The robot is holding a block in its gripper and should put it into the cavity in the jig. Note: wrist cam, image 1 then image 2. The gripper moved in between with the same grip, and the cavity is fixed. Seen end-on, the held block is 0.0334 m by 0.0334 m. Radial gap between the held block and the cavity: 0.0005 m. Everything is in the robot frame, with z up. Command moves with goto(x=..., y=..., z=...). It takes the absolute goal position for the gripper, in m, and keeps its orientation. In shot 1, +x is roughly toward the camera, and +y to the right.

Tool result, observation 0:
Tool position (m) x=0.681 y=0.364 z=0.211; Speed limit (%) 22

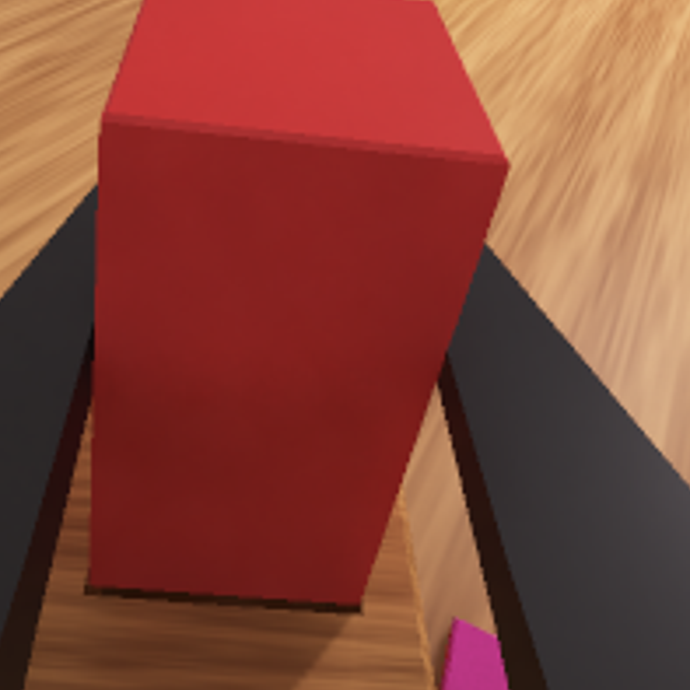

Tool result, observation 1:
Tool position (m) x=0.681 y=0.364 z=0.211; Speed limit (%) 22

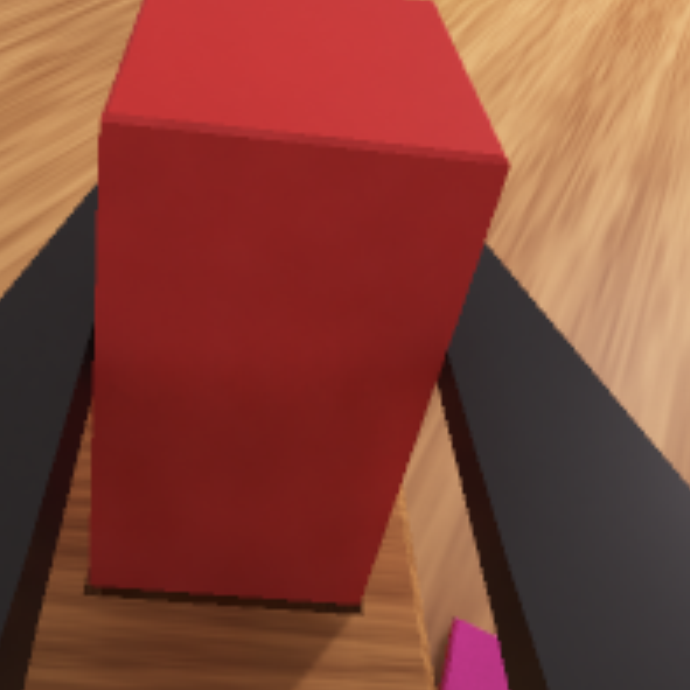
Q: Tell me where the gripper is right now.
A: x=0.681 y=0.364 z=0.211
